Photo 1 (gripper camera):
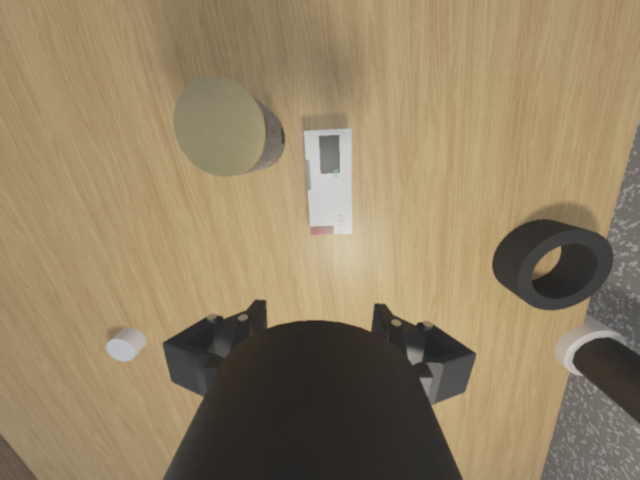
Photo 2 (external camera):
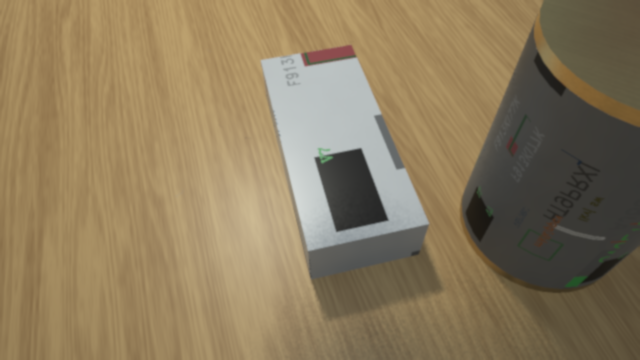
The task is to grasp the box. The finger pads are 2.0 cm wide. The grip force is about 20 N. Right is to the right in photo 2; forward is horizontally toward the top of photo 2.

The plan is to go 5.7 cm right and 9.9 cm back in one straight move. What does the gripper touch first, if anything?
Nothing
